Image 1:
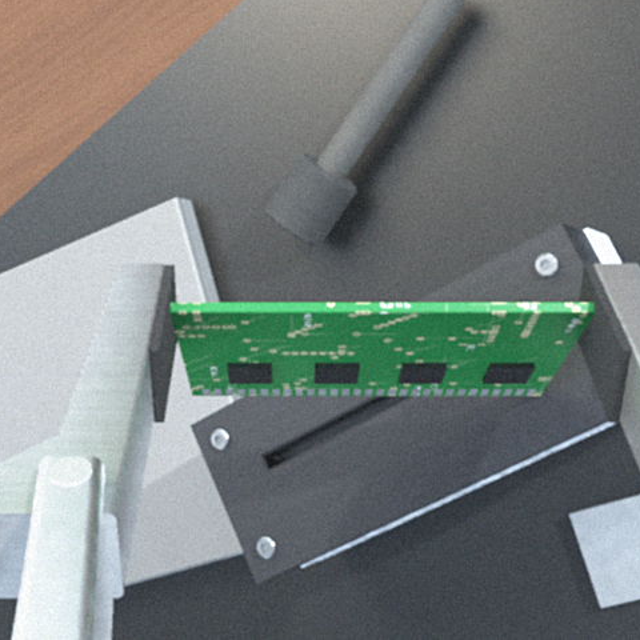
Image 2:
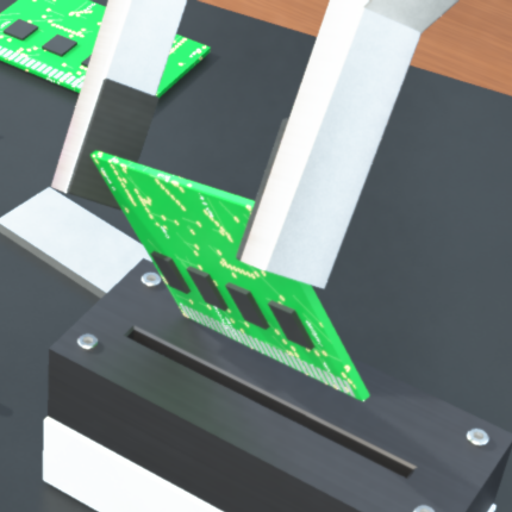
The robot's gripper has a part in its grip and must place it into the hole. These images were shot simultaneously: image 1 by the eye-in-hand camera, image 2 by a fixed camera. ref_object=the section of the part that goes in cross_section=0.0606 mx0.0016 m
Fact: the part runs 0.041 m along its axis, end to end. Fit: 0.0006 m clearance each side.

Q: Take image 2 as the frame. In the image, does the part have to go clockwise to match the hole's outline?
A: No.
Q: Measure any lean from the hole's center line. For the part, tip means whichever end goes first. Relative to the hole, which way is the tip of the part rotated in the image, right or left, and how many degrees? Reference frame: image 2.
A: Right, 32 degrees
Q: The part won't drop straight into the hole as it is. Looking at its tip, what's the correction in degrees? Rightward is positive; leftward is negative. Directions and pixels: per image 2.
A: -32°
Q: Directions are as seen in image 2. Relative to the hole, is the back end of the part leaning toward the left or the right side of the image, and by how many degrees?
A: Toward the left side, 32 degrees
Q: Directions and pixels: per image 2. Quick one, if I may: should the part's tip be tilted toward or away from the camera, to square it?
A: Away
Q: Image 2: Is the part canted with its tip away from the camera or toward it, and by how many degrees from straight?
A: Tip toward the camera, 7°
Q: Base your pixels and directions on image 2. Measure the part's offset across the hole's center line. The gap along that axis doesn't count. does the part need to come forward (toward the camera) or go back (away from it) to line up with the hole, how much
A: back, 1.3 mm
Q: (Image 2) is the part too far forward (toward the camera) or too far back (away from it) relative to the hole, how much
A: too far forward, 1.3 mm
